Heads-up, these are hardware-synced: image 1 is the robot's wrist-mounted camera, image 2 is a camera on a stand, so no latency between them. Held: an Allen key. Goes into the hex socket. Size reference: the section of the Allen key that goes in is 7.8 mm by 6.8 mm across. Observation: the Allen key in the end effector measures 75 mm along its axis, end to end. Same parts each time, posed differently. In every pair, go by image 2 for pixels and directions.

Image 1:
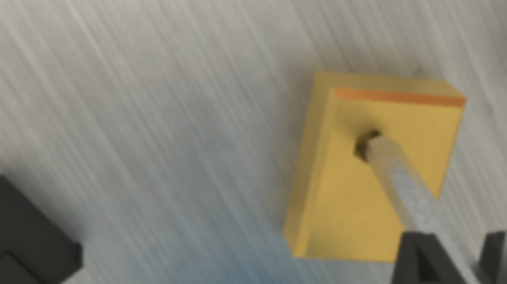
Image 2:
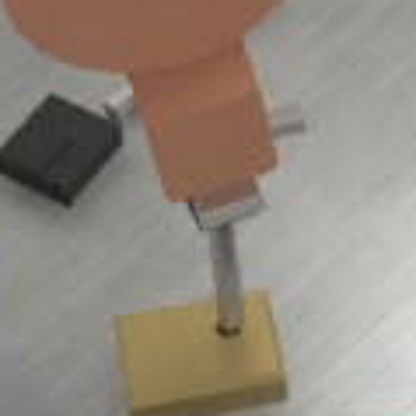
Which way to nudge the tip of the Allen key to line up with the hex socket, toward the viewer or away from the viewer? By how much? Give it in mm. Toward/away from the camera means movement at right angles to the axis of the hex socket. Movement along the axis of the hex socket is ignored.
Away, 0.9 mm

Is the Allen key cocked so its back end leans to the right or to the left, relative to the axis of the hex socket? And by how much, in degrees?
0.0 degrees

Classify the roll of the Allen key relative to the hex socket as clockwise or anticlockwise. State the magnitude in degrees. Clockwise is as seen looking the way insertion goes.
Anticlockwise, 5.3 degrees

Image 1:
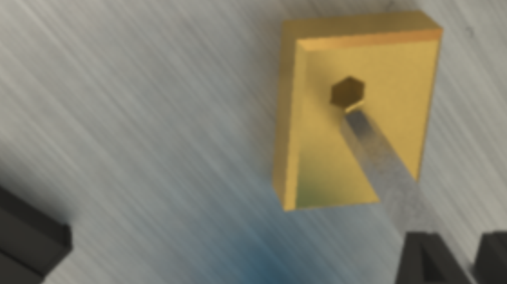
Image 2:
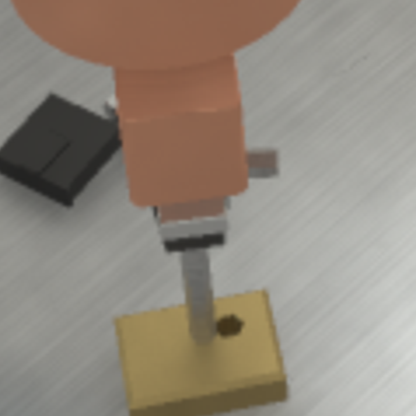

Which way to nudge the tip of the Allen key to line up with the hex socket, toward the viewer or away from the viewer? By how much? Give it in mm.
Away, 2.6 mm

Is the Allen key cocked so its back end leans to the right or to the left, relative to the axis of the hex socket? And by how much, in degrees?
Right, 0.1 degrees

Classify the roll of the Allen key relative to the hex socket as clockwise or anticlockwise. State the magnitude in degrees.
Clockwise, 8.9 degrees

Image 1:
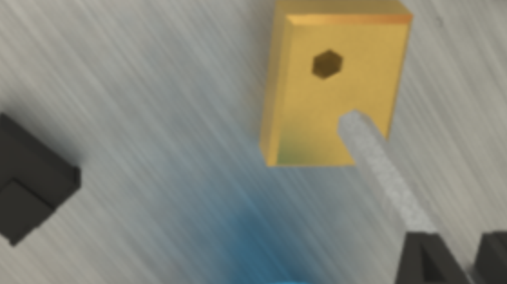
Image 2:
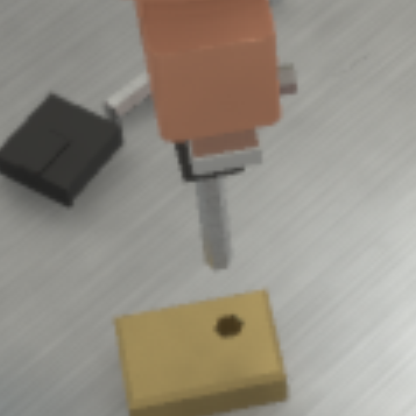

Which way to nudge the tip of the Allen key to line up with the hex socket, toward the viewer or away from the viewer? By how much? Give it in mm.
Toward, 2.5 mm

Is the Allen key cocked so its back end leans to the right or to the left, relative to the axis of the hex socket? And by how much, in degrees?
Left, 0.2 degrees

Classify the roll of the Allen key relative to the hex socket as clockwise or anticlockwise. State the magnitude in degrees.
Anticlockwise, 1.1 degrees

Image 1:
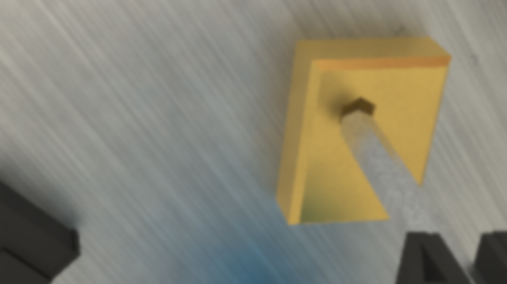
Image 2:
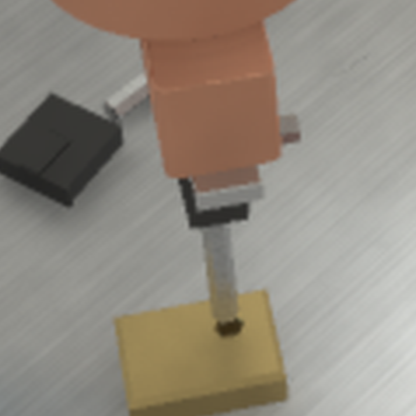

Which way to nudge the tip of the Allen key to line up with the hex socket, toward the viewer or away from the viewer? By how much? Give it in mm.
Toward, 1.8 mm

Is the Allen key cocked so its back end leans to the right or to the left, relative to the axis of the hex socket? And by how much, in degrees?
Left, 0.3 degrees

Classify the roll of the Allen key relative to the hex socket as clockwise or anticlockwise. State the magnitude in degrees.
0.0 degrees

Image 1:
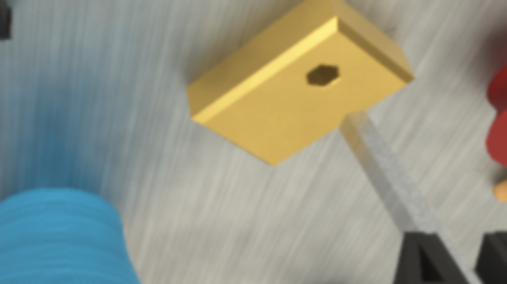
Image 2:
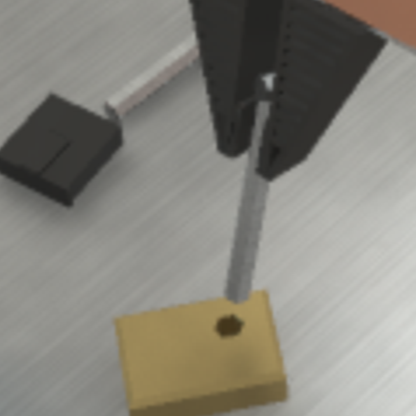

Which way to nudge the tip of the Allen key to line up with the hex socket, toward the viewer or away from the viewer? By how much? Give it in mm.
Away, 1.5 mm

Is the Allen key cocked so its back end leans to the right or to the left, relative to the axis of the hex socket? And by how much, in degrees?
Right, 12.5 degrees

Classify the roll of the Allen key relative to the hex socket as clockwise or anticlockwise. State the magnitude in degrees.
Anticlockwise, 21.8 degrees

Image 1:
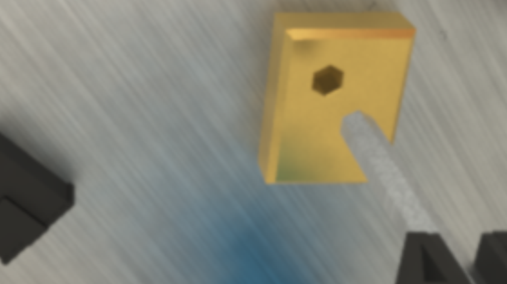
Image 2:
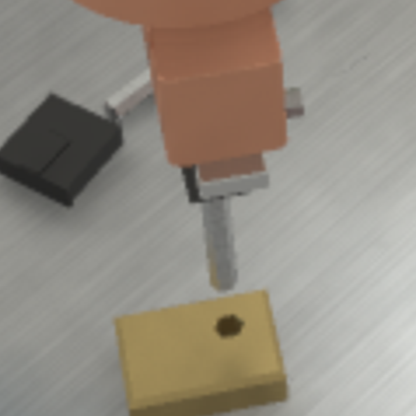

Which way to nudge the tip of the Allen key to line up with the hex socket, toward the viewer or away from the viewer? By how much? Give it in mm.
0.0 mm

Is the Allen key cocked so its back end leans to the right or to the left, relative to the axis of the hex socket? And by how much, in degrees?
0.0 degrees

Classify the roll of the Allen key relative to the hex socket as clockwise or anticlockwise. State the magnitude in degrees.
0.0 degrees
